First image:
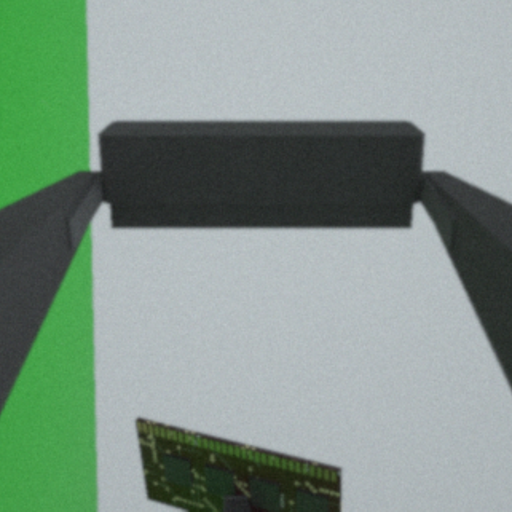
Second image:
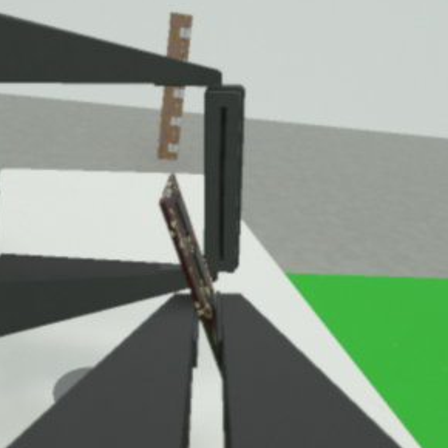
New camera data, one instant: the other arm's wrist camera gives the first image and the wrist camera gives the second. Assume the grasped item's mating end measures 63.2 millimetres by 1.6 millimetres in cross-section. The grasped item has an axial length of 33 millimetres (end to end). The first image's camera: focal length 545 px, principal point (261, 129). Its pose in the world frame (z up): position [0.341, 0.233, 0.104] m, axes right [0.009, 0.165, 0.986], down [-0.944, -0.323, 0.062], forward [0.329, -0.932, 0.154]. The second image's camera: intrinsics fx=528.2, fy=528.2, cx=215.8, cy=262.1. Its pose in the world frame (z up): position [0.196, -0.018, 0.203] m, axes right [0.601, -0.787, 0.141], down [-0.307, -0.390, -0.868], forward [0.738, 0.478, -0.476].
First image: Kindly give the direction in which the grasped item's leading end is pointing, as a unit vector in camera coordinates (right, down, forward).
[-0.05, -0.95, -0.31]

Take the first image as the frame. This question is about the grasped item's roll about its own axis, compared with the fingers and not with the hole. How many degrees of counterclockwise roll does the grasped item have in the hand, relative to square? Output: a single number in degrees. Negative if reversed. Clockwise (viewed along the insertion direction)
+18.3

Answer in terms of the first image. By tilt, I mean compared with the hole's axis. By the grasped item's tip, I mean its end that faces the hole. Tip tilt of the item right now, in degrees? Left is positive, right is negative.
+2.8°

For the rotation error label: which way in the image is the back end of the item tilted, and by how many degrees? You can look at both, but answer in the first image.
Right, 2.8°

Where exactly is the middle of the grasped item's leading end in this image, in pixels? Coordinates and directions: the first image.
(232, 442)

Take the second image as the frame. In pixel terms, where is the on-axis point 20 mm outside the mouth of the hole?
(218, 202)

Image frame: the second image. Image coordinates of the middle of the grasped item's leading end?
(207, 276)

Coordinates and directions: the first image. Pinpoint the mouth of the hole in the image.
(261, 218)

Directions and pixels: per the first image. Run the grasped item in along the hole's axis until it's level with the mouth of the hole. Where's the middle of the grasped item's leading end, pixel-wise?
(229, 218)

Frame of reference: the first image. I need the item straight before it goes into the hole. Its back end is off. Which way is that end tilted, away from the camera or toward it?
Away from the camera.

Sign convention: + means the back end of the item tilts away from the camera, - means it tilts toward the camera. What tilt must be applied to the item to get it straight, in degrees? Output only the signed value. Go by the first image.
-4.2

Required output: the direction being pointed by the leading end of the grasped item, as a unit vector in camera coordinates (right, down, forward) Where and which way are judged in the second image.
[-0.01, -0.34, 0.94]

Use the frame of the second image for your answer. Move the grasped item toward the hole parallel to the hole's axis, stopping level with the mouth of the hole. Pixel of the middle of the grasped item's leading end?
(221, 208)

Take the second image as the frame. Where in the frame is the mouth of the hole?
(221, 188)

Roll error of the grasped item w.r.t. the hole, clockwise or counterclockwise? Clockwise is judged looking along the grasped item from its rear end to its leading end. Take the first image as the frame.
counterclockwise

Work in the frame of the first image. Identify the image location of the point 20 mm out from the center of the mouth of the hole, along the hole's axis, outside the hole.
(261, 288)

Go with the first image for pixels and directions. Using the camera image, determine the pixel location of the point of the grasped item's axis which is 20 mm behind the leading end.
(236, 493)

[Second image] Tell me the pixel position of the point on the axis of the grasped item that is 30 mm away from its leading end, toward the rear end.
(206, 322)

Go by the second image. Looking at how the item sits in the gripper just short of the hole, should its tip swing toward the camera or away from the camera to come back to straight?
Its tip should swing 3.4° toward the camera.
